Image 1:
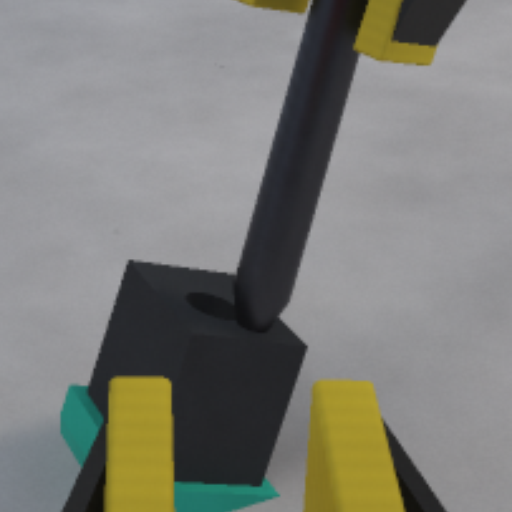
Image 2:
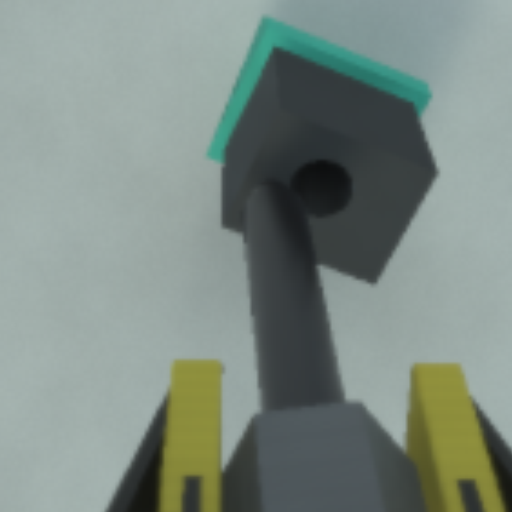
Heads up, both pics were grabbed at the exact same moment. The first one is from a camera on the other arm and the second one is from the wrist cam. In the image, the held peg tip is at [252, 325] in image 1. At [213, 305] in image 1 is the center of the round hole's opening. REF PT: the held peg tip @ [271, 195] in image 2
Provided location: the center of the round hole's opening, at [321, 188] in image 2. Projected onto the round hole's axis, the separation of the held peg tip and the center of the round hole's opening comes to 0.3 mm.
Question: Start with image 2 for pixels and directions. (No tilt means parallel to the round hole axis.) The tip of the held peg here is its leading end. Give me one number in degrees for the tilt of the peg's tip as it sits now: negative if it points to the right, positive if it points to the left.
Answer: +3°
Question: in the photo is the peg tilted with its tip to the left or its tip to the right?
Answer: left
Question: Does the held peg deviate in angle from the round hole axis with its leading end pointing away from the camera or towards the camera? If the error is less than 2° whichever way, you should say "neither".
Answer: neither
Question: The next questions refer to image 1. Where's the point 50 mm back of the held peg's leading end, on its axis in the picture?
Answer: [325, 65]
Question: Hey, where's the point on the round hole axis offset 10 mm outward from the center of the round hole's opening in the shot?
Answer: [229, 256]
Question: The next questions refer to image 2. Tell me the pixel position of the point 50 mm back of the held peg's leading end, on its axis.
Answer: [301, 392]
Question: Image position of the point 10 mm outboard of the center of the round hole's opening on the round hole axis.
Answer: [325, 219]
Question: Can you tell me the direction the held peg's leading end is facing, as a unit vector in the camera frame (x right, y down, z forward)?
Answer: [-0.05, -0.34, 0.94]
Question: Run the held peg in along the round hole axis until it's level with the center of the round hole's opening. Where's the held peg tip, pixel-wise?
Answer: [271, 194]
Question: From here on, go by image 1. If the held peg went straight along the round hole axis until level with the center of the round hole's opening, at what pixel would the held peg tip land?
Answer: [251, 327]
